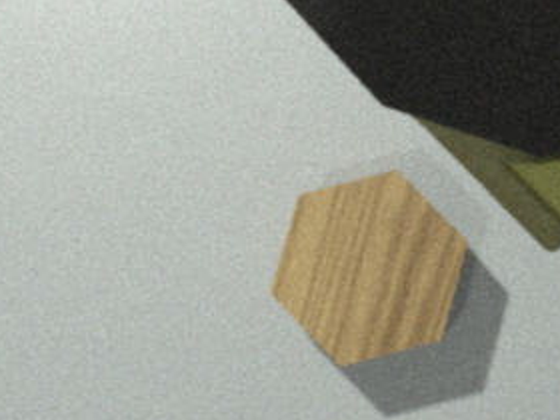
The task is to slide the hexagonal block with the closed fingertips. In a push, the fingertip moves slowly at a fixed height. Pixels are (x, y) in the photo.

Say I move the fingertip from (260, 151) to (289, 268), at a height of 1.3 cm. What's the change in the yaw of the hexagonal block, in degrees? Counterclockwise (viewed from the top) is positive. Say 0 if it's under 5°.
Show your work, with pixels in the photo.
In the photo, it goes mostly down.
The center of mass is at (372, 268).
The push's line passes left of the center of mass.
Pushing down, left of the center of mass, turns it counterclockwise.
Answer: 26
